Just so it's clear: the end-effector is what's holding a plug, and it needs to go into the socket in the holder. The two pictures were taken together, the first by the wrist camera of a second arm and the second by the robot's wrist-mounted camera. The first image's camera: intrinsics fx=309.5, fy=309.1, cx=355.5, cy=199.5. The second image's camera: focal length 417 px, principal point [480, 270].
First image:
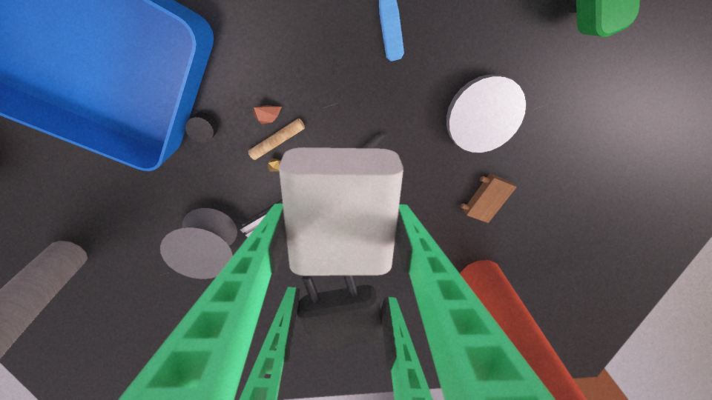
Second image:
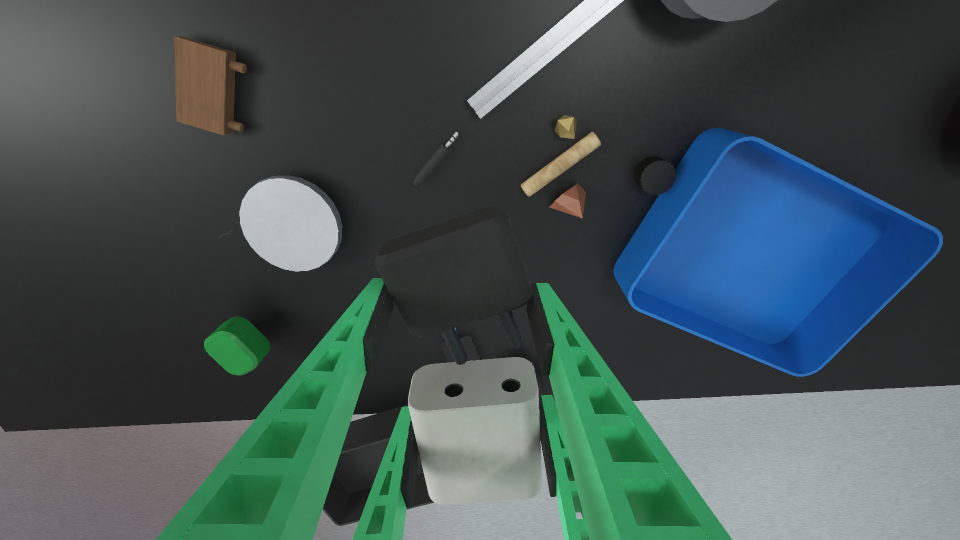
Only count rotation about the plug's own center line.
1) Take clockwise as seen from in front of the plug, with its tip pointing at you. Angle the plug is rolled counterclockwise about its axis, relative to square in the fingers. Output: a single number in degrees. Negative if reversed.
0
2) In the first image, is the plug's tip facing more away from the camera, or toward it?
Toward
